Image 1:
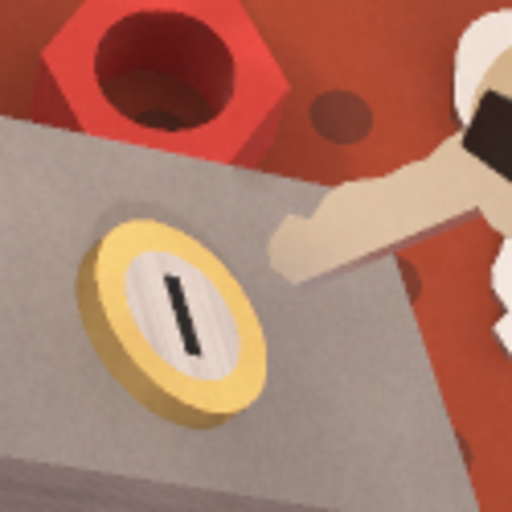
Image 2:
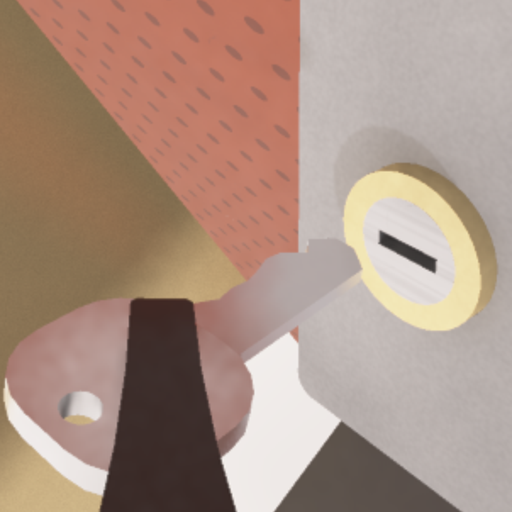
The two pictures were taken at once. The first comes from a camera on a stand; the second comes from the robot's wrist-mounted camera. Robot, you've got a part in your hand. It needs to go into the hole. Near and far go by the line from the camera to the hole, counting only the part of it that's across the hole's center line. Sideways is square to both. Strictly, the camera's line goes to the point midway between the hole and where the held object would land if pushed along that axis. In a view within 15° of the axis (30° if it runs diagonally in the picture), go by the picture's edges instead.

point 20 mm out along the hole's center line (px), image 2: (296, 314)
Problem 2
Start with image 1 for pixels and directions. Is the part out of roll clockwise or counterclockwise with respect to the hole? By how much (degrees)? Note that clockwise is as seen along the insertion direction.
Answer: clockwise, 7°
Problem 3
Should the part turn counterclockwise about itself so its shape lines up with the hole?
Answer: yes
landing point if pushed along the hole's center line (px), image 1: (209, 309)
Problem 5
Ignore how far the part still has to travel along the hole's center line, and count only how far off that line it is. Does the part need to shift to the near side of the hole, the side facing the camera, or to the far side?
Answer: near
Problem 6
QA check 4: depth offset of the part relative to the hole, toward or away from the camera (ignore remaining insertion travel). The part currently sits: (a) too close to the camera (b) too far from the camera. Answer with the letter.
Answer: b
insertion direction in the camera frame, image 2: [0.80, -0.28, 0.53]
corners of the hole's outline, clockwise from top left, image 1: (161, 273), (178, 277), (203, 357), (186, 354)
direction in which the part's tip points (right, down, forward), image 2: [0.68, -0.23, 0.69]
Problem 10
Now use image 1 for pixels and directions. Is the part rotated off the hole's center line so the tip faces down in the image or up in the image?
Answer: up
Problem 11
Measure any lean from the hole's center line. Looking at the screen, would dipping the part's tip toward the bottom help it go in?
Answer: Yes
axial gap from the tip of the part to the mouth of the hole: 10.6 mm
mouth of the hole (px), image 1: (182, 315)
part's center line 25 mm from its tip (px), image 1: (468, 172)
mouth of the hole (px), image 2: (406, 251)
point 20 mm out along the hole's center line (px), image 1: (309, 214)
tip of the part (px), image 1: (275, 256)
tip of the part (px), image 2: (343, 249)
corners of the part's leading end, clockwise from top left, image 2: (336, 238), (354, 248), (351, 260), (333, 250)
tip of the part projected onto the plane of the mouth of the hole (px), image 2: (399, 219)
